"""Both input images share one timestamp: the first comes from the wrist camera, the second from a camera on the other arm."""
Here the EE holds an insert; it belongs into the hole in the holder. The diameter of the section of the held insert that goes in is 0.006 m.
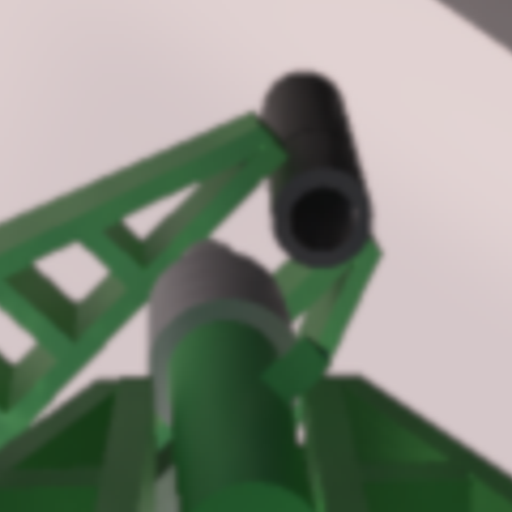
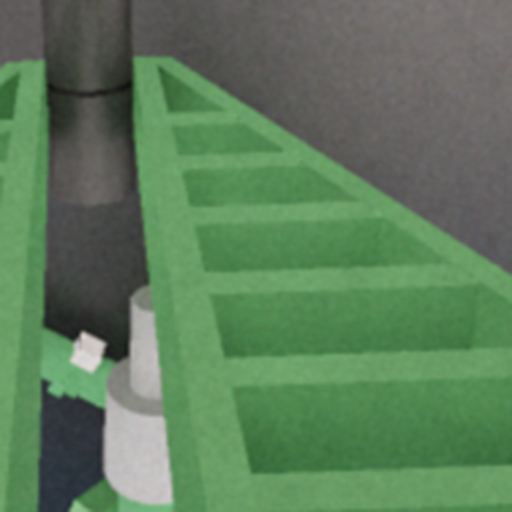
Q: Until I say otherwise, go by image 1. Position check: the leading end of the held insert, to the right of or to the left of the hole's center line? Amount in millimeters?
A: 11.3 mm left
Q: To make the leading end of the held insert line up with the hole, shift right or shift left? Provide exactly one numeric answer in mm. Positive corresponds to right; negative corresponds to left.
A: +11.3
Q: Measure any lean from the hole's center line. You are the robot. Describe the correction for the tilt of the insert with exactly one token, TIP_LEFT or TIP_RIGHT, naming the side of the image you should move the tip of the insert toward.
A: TIP_RIGHT
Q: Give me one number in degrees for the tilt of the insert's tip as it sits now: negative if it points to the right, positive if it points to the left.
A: +3°
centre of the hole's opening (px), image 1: (322, 219)
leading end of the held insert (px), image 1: (209, 269)
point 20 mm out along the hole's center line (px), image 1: (335, 291)
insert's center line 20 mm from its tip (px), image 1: (221, 346)
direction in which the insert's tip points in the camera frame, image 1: [-0.07, -0.48, 0.88]
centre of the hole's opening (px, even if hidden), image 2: (93, 186)
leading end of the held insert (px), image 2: (156, 298)
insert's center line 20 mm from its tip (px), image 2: (154, 430)
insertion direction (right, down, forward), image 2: [-0.03, -0.93, -0.37]
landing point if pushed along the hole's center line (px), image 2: (155, 216)
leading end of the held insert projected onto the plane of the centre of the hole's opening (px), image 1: (210, 231)
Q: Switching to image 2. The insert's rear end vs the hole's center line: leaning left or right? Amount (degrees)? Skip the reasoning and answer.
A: 1° left
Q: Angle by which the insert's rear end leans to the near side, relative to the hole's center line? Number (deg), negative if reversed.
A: -3
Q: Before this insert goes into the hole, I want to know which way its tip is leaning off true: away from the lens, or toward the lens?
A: Toward the lens
